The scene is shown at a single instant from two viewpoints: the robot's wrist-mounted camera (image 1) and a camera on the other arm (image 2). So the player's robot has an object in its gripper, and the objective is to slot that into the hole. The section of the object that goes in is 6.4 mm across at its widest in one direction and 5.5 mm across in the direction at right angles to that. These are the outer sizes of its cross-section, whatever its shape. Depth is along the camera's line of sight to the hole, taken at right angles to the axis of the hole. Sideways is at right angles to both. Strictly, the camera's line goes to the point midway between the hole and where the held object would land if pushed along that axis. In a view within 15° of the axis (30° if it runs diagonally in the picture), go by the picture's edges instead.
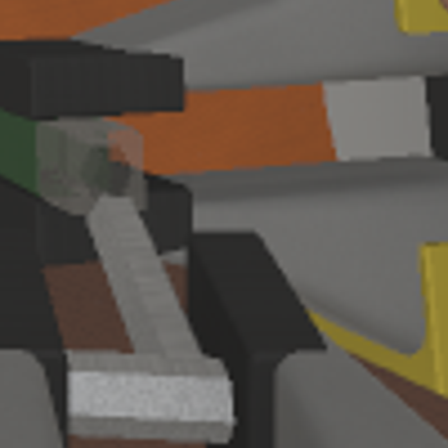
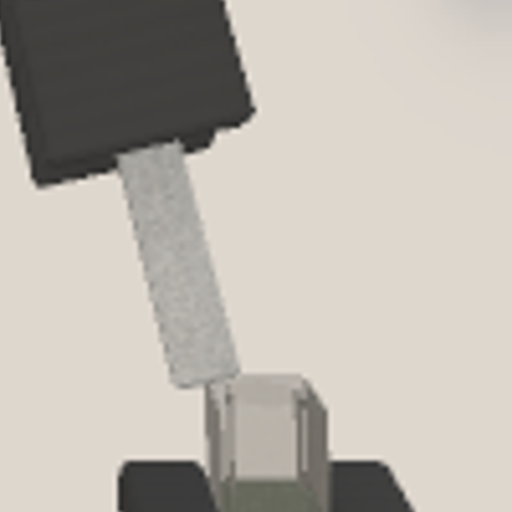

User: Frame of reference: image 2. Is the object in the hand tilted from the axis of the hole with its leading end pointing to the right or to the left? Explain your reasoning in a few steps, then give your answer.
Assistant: Leading end at (207, 382)
10 mm back along its center line: (175, 257)
If it were straight, that would be at (205, 258)
The difference has a component of 30.7 px to the left
At about 11.93 px/mm, that's 30.7 / 11.93 = 2.6 mm
Its tail end leans asin(2.6 / 10) = 15° that way, so its leading end points to the right
Answer: Right

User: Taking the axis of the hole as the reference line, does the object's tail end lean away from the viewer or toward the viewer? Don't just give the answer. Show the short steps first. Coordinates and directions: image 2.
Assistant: If it were straight, the object would be seen about 72° from end-on
It's seen about 86° from end-on
Its tail end leans 86 - 72 = 14° away from the viewer, so its leading end points toward the viewer
Answer: Away
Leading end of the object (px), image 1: (114, 219)
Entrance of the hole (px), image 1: (106, 172)
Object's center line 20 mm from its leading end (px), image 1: (154, 316)
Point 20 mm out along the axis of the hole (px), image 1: (197, 213)
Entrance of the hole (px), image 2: (264, 393)
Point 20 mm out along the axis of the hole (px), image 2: (259, 148)
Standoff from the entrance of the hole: 1.0 mm
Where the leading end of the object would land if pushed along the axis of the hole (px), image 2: (207, 394)
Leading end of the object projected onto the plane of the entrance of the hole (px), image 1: (110, 217)

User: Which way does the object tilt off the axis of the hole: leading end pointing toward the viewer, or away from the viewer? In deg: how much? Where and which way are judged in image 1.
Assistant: 9° away

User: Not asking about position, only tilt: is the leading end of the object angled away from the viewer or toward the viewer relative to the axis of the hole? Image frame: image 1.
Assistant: Away
